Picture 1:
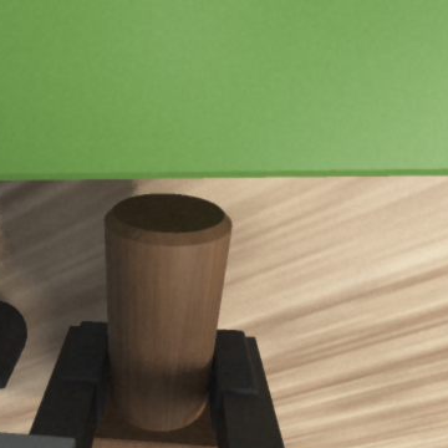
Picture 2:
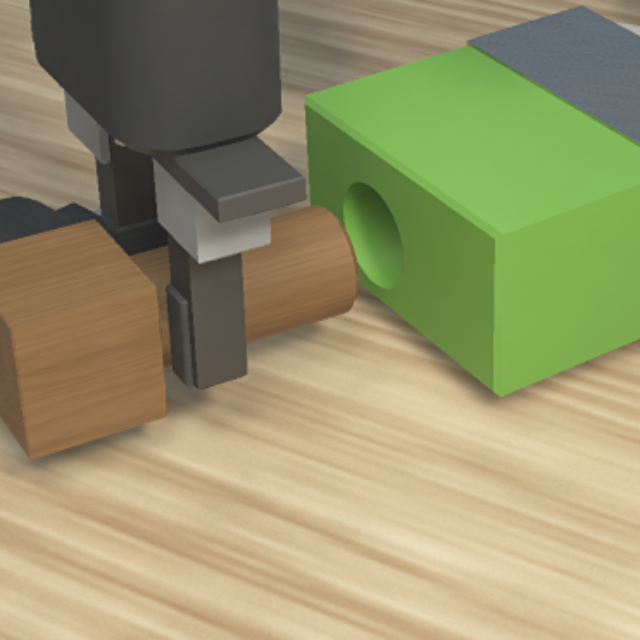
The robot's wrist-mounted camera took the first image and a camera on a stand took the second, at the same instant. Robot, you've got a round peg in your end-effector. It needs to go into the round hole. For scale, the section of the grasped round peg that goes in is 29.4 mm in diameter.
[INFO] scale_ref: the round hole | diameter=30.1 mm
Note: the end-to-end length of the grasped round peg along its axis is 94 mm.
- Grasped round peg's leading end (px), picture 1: x=168, y=210
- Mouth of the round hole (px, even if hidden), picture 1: x=142, y=140
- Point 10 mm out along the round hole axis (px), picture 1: x=144, y=186
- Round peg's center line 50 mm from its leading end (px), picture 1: x=159, y=373
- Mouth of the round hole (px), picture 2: x=373, y=236
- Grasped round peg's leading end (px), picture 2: x=335, y=257
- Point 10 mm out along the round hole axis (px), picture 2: x=341, y=247
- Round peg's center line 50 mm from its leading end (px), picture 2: x=161, y=308
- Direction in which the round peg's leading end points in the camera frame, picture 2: [0.86, -0.29, 0.43]
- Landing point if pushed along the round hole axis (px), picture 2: x=384, y=240
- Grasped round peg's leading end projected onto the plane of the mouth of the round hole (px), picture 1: x=168, y=140

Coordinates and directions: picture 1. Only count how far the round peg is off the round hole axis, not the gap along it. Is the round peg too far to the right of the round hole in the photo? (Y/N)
Y

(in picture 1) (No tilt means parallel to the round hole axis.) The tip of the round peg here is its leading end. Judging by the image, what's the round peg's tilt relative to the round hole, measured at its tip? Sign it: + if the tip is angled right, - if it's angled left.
3°

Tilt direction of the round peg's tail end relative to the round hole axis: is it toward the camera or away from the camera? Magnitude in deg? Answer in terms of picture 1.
Toward, 2°

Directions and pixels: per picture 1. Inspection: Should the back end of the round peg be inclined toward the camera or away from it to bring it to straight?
The back end should be inclined 2° away from the camera.

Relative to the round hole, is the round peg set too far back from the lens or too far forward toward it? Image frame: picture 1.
Too far forward toward the lens, 1.5 mm.

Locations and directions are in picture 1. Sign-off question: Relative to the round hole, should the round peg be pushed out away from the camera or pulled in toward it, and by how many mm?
Out away from the camera, 1.5 mm

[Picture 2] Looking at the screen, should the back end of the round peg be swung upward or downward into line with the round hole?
downward

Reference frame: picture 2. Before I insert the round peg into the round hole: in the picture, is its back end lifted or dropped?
Lifted

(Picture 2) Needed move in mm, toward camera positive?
-5.2 mm
